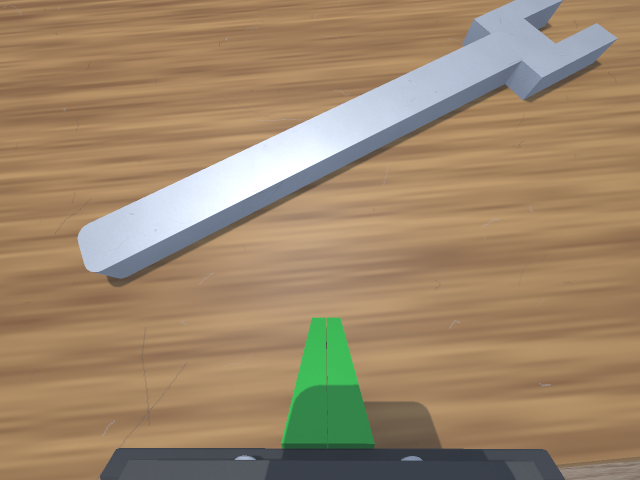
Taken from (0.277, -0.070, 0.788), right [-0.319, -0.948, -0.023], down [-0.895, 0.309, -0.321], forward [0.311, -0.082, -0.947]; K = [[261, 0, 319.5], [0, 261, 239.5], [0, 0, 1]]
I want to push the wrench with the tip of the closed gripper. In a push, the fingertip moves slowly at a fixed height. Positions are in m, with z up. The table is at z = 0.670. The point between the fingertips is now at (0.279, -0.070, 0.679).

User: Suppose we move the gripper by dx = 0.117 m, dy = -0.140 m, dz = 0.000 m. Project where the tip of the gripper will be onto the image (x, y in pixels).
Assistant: (487, 43)

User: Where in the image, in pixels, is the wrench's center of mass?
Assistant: (388, 113)

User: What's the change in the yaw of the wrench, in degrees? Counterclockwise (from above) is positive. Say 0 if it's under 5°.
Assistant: 9
